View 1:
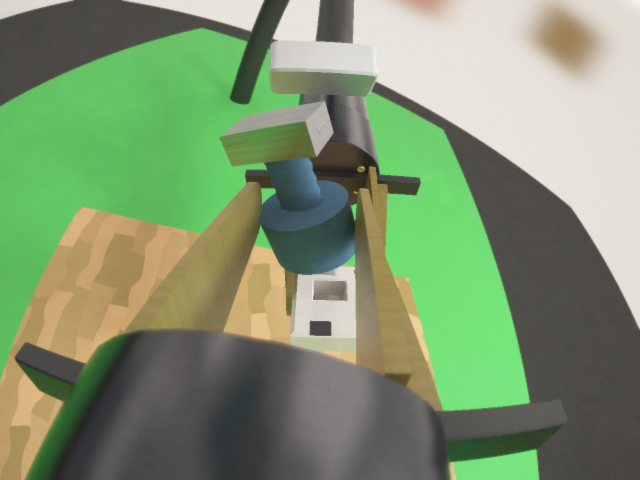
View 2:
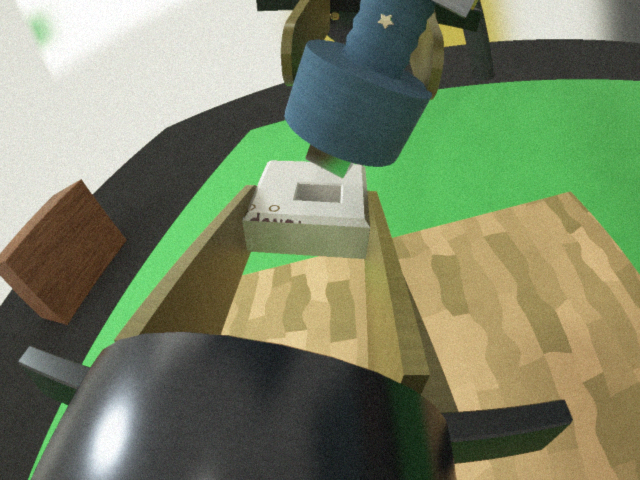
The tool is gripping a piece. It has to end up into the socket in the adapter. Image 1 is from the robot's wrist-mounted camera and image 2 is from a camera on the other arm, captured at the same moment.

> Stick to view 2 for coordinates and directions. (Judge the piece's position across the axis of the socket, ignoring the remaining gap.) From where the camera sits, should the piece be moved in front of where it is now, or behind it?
behind
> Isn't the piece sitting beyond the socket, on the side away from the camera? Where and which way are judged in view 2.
No
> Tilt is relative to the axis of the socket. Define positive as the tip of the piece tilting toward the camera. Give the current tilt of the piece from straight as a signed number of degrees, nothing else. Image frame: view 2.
-7
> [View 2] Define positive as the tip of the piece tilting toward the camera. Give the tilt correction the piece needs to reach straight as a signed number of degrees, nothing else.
7
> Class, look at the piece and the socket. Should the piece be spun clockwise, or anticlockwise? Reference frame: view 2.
anticlockwise
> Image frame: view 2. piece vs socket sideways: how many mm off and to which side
3.2 mm, right
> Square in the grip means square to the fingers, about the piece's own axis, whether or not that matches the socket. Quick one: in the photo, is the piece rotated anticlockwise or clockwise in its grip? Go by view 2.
It's rotated clockwise in its grip.
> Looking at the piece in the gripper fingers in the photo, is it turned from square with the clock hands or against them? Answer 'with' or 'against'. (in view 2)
with
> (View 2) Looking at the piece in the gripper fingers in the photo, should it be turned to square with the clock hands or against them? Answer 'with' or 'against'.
against
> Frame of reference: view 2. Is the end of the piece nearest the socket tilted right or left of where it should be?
left
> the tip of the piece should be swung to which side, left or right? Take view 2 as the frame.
right
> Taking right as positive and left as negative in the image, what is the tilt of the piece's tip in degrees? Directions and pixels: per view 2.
-17°
